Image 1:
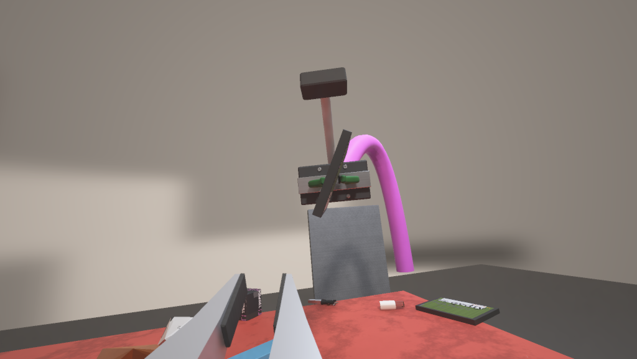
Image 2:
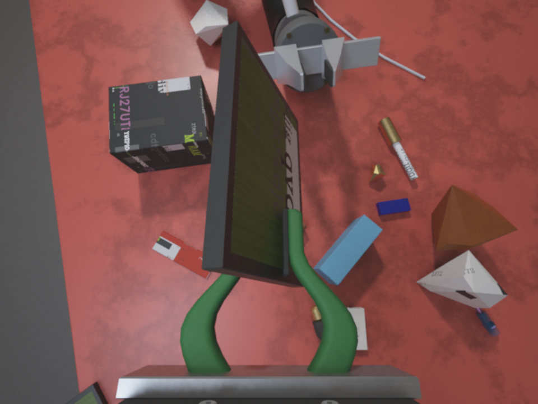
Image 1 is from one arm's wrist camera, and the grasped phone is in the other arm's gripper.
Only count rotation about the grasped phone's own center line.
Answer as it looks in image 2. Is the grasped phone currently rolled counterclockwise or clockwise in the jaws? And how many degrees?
counterclockwise, 26 degrees
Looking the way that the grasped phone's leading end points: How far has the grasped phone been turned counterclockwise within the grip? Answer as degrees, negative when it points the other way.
26
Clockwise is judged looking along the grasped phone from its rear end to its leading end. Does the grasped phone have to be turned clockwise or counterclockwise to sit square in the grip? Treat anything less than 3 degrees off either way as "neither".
clockwise
